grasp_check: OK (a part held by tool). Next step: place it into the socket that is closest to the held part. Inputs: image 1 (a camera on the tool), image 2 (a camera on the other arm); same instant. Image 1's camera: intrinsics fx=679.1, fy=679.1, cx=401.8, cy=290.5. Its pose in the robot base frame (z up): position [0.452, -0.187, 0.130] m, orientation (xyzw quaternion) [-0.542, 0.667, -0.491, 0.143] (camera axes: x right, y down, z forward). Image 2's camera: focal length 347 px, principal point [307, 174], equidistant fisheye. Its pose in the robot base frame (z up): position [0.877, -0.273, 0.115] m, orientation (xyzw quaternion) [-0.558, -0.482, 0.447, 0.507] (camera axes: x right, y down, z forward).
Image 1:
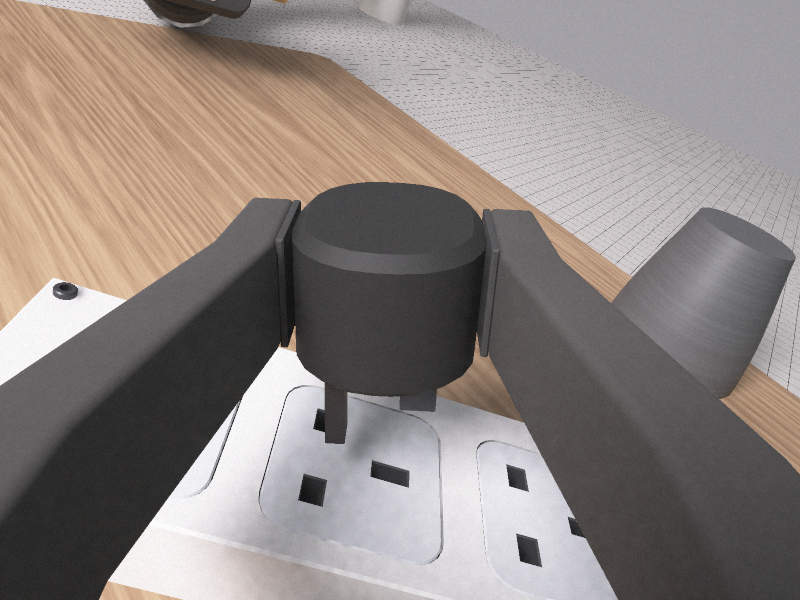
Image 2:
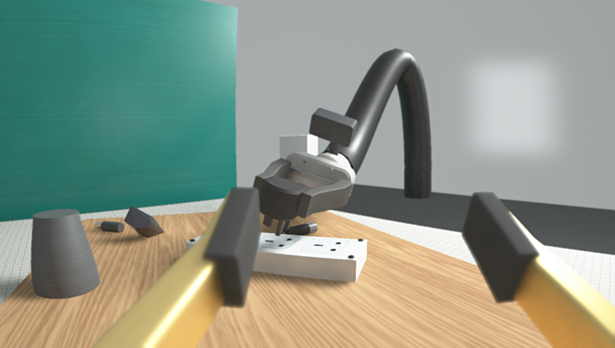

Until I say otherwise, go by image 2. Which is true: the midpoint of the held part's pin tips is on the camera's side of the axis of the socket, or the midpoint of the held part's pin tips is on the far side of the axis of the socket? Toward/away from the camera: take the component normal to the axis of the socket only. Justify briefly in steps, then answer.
Image 2: tip at [273, 228], socket at [276, 241]
Image 1: tip at [383, 405], socket at [359, 464]
Let g be the gap along the axis, d the offset away from image 2's camera, and s the offset to the right in image 2
s ≈ -2.3 mm
In image 2 it looks 13.1 mm out along the axis: 0.96 g + 0.28 d = 13.1
In image 1 it looks 14.0 mm out along the axis: 0.73 g - 0.55 d - 0.4 s = 14.0
Solving: g = 14.8 mm, d = -4.1 mm
So: Camera's side
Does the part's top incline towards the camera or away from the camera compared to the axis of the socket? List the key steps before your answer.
If it were straight, the part would be seen about 76° from end-on
It's seen about 68° from end-on
Its top leans 76 - 68 = 8° towards the camera, so its tip points away from the camera
So: Towards
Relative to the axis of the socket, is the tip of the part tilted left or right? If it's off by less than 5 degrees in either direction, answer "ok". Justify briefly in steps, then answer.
Tip at [273, 228]
30 mm back along its center line: [281, 199]
If it were straight, that would be at [272, 197]
The difference has a component of 8.4 px right
At about 1.05 px/mm, that's 8.4 / 1.05 = 8.0 mm
Its top leans asin(8.0 / 30) = 15° that way, so its tip points left
So: Left
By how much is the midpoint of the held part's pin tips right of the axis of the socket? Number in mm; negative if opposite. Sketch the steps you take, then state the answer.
Tip at [273, 228], socket at [276, 241]
Gap along the axis ≈ 14.8 mm
Pushed straight in, it lands at [273, 242]
Its miss has a component of 2.4 px left
Scale that way ≈ 1.02 px/mm
Offset = 2.4 / 1.02 = 2.4 mm
So: -2.4
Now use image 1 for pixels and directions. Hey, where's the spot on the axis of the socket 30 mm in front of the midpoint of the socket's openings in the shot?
[404, 365]
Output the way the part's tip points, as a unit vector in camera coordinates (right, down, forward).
[-0.04, 0.88, 0.47]
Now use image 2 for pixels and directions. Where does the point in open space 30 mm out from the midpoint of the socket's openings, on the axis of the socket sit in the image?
[275, 212]
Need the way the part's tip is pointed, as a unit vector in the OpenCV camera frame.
[-0.27, 0.94, 0.20]
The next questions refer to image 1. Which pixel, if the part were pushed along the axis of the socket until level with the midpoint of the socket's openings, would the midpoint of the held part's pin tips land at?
[363, 451]
